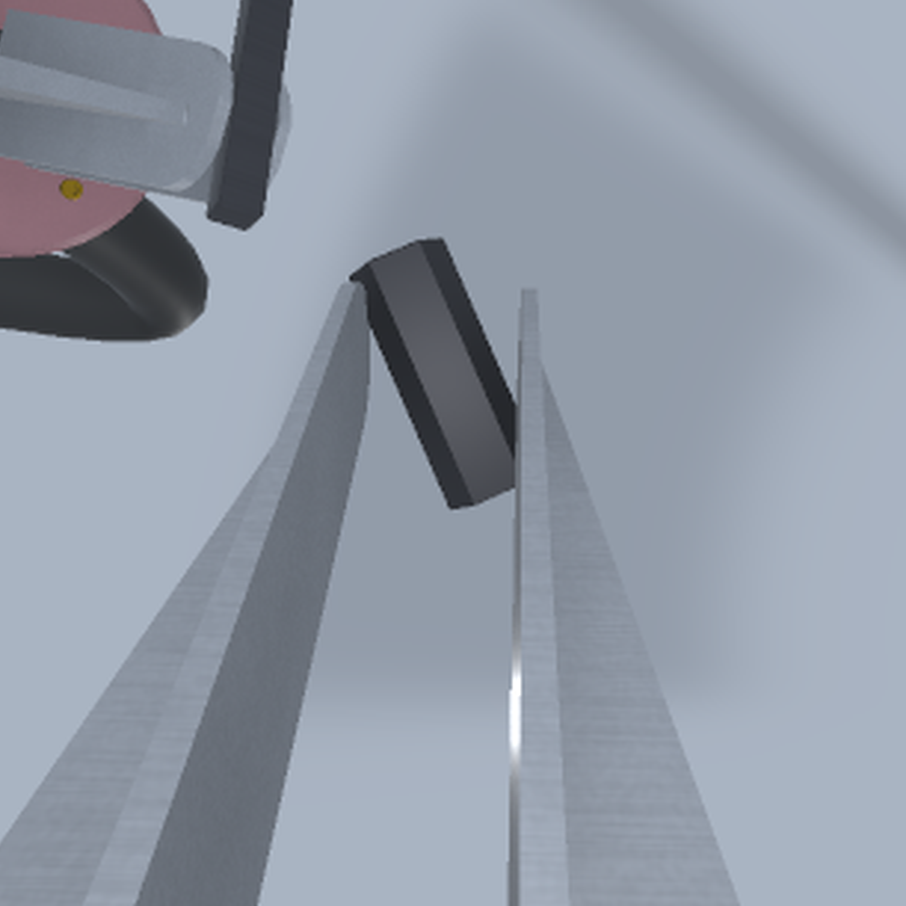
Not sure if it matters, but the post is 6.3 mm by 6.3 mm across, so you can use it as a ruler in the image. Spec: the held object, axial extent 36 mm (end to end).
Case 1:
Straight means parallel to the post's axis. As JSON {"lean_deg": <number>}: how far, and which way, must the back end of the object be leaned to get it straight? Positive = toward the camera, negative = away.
{"lean_deg": 13}

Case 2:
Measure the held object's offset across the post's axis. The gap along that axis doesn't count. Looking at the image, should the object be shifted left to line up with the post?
Yes

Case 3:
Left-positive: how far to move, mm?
22.5 mm

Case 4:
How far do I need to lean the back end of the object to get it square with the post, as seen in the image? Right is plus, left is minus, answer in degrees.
-29°

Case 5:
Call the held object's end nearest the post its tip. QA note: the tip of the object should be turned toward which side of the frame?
Right
